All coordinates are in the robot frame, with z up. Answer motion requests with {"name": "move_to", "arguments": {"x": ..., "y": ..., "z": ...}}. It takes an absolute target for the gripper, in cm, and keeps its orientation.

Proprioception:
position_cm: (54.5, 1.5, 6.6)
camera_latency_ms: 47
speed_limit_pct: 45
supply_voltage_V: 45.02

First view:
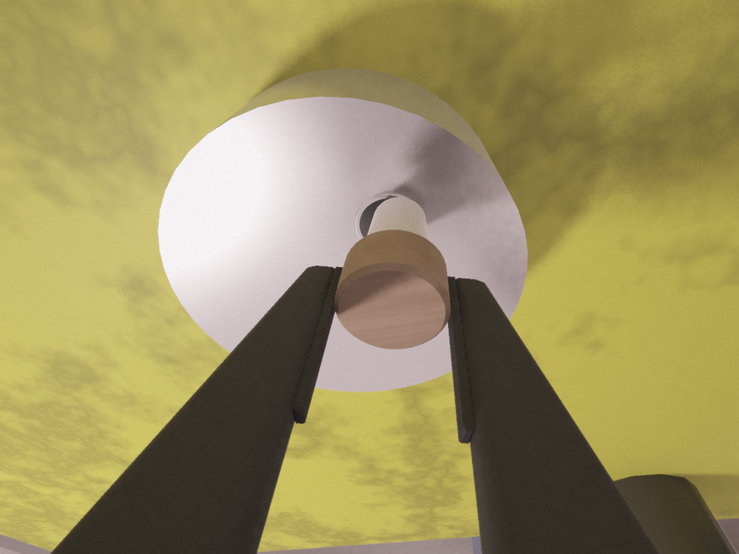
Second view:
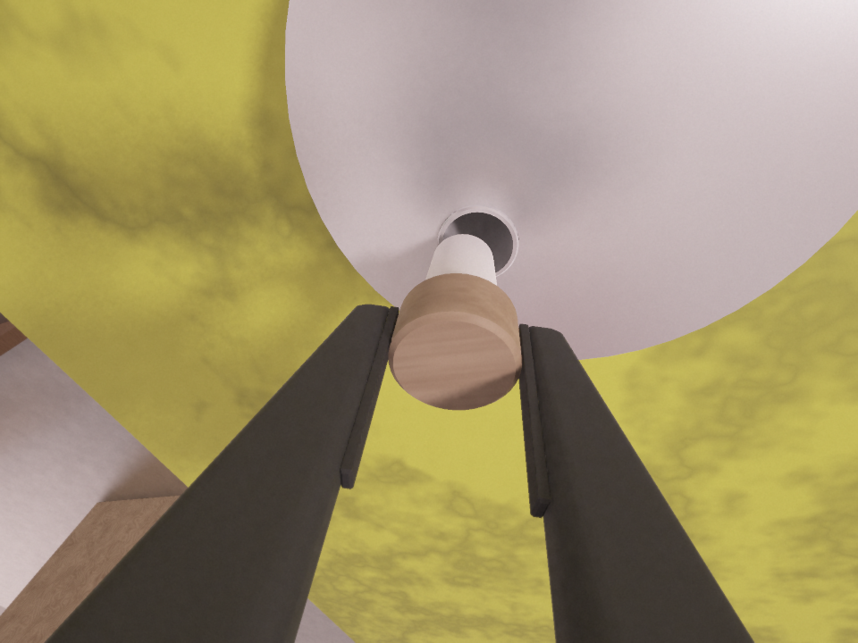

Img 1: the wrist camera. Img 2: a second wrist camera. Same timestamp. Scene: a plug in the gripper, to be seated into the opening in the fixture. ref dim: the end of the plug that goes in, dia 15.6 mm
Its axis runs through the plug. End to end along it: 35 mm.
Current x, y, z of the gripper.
(54.5, 1.5, 6.6)
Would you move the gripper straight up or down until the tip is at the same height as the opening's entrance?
{"name": "move_to", "arguments": {"x": 54.5, "y": 1.5, "z": 6.3}}
